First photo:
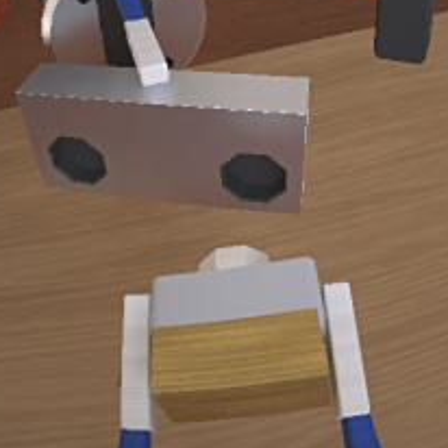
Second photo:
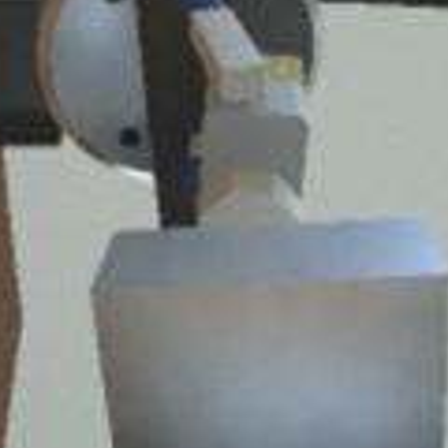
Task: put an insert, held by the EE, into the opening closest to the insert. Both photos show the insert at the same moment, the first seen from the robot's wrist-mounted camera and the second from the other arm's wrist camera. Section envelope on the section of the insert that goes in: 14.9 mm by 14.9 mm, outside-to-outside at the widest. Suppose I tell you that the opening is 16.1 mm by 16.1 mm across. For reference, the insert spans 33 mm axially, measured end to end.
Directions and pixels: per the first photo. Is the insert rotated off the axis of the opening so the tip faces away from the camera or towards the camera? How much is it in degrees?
Away, 2°

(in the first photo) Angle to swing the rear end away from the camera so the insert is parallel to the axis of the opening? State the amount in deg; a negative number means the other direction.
2

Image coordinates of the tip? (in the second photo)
x=248, y=235

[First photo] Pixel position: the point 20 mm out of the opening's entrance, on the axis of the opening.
x=242, y=236

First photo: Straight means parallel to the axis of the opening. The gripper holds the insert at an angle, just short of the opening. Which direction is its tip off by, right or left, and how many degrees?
Left, 12 degrees

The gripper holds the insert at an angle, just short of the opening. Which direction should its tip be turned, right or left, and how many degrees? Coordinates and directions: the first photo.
Right, 12 degrees

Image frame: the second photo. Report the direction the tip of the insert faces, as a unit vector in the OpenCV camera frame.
[0.05, 0.46, -0.89]

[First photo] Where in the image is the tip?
x=235, y=266

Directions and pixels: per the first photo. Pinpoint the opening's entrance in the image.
x=253, y=179

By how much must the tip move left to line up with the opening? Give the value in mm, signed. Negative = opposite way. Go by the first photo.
-0.2

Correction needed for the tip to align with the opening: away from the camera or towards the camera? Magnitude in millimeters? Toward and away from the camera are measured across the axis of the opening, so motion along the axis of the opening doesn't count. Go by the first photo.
Away, 1.6 mm

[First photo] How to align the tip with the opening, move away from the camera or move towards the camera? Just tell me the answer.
Away

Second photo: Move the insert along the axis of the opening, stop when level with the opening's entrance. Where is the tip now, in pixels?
x=245, y=329

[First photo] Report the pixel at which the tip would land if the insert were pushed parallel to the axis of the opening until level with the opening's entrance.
x=253, y=174

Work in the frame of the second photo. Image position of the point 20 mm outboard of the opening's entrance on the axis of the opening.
x=235, y=263

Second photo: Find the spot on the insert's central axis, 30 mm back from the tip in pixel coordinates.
x=248, y=142

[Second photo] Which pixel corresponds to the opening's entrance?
x=231, y=329
